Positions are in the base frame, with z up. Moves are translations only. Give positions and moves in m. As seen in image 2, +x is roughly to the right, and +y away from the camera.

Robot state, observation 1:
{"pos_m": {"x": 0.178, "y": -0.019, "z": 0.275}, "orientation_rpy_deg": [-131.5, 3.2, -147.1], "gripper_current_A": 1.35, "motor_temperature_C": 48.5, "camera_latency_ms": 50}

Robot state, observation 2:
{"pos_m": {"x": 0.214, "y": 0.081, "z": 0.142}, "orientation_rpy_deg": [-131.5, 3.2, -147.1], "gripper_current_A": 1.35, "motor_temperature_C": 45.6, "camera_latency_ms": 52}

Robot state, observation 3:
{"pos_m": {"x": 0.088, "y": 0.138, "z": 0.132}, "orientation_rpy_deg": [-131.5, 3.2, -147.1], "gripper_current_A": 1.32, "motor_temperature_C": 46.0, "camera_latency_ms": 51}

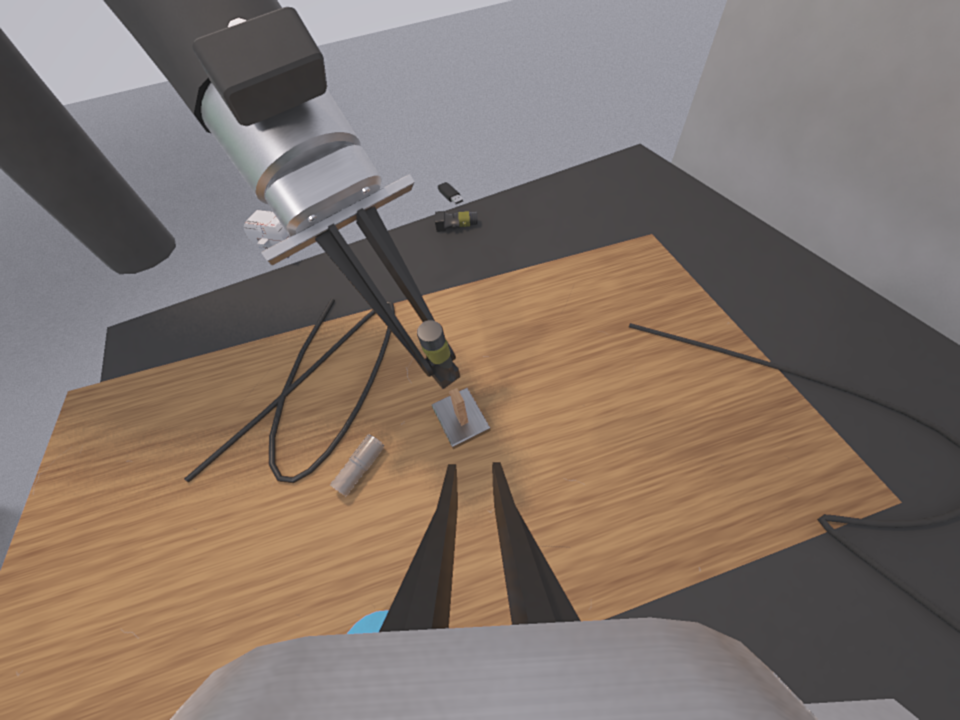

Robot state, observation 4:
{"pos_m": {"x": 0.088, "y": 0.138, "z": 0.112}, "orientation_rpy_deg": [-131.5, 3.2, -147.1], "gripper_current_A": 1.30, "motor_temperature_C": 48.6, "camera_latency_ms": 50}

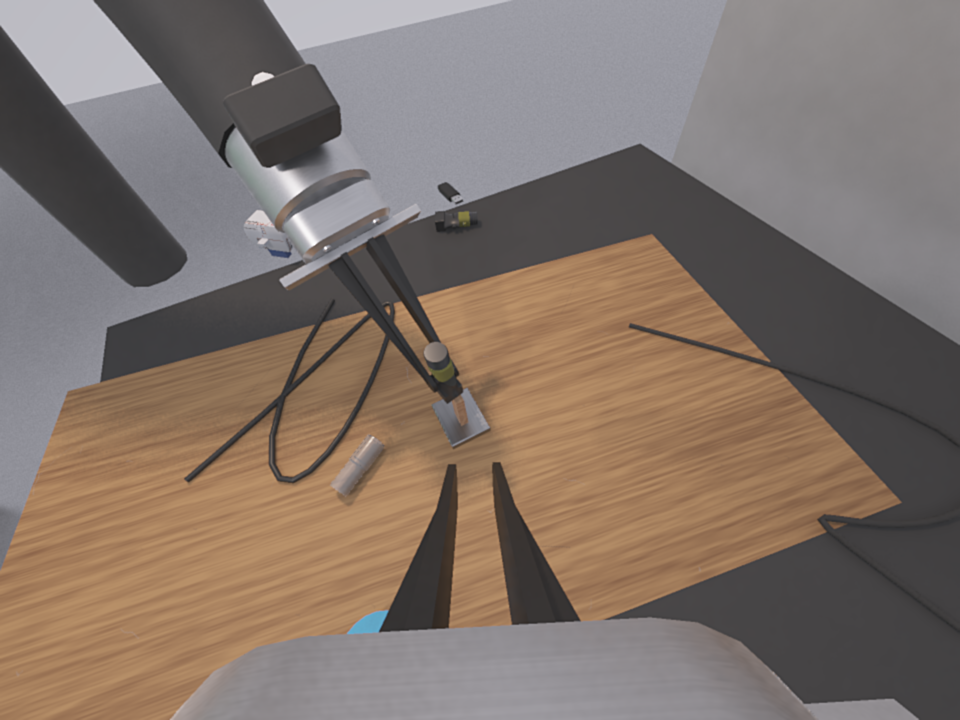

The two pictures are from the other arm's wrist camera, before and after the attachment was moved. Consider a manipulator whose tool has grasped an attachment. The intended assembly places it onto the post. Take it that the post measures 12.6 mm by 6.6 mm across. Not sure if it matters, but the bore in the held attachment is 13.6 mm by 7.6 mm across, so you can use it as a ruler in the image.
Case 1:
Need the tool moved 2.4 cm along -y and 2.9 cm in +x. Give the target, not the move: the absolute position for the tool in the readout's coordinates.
{"x": 0.117, "y": 0.114, "z": 0.112}
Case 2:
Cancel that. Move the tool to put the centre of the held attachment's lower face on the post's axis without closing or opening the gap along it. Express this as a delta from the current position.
{"x": 0.006, "y": -0.002, "z": 0.000}
